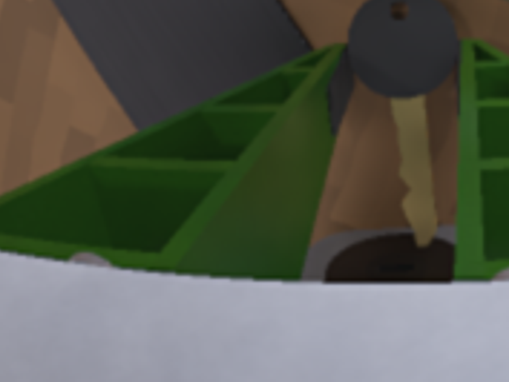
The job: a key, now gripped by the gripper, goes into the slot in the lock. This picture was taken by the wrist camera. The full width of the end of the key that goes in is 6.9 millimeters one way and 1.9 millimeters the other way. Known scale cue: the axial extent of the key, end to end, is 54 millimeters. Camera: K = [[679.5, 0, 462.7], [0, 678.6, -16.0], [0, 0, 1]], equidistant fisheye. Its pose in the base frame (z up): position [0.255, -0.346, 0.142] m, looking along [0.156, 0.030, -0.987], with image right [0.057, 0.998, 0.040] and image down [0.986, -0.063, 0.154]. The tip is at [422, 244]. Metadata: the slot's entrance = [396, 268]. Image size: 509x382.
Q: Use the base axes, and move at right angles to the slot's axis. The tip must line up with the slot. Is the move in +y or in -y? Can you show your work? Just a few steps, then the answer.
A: Move right ≈ -5.9 mm, along [0.00, 1.00, -0.09]
Move away from the camera ≈ -5.8 mm, along [0.00, -0.09, -1.00]
y: -5.9 × 1.0 + -5.8 × -0.09 = -5.4 mm
Answer: -y
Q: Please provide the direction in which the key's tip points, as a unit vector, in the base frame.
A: [0.97, 0.03, 0.24]
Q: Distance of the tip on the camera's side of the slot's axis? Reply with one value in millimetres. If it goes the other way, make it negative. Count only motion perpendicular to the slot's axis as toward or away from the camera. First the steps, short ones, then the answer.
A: Tip at [422, 244], slot at [396, 268]
Gap along the axis ≈ 1.9 mm
Pushed straight in, it lands at [423, 251]
Its miss has a component of 14.4 px away from the camera
Scale that way ≈ 2.47 px/mm
Offset = 14.4 / 2.47 = 5.8 mm
Answer: -5.8
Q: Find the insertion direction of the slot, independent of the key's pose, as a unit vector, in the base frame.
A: [1.00, 0.00, 0.00]
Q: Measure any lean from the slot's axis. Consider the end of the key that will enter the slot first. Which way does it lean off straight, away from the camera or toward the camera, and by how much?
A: Toward the camera, 14°
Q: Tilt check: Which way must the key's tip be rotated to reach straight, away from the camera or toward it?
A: The tip must be rotated 14° away from the camera.
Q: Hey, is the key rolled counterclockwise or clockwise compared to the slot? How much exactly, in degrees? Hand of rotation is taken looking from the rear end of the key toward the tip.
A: Hard to tell from this view: probably between 14° clockwise and 25° counterclockwise. A closer look or another angle would help.
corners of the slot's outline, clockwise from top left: [379, 265], [414, 264], [414, 270], [378, 272]
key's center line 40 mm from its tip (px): [403, 57]
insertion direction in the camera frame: [0.06, 0.99, 0.16]
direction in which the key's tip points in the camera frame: [0.09, 0.99, -0.08]
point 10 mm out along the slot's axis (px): [391, 226]
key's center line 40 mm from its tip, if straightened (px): [406, 63]
